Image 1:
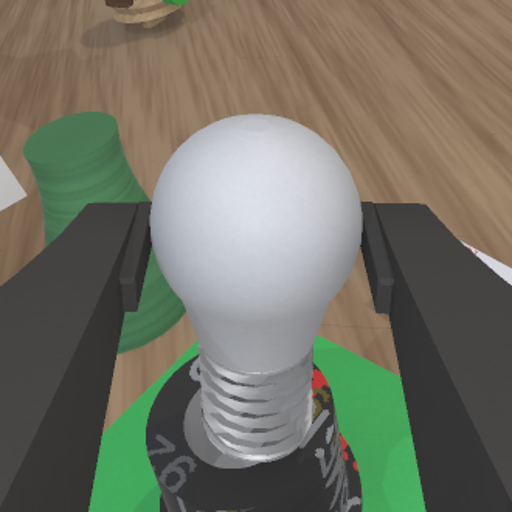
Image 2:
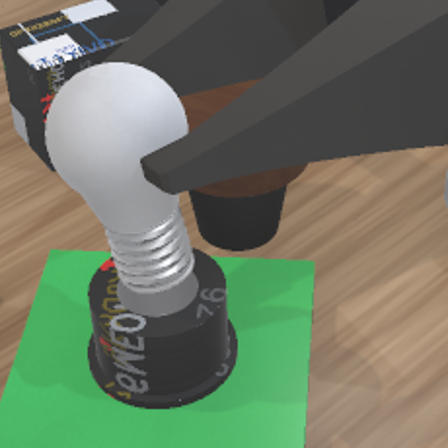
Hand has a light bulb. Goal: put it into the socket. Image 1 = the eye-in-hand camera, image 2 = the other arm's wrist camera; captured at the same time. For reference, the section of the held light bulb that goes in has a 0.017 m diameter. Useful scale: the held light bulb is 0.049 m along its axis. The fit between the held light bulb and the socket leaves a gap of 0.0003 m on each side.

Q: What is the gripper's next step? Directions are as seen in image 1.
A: Tilt the light bulb's tail end 11 degrees left and 3 degrees toward the camera, pivoting on its lower end. Move the light bulb 2.4 mm left and 2.6 mm away from the camera. Then slide it straight in.
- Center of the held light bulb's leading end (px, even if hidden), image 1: (256, 417)
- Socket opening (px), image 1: (239, 415)
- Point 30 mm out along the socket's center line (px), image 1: (199, 267)
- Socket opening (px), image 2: (157, 287)
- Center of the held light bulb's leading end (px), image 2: (157, 270)
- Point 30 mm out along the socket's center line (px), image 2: (147, 177)
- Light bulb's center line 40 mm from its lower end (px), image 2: (111, 112)
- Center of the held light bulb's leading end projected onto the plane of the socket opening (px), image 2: (158, 276)
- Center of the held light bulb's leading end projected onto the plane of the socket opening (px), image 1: (258, 424)
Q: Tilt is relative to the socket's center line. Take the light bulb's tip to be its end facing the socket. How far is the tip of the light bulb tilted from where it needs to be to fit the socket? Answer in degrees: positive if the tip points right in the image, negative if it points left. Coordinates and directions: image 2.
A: +9°
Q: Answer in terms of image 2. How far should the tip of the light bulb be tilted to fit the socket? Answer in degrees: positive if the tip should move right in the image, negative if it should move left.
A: -9°
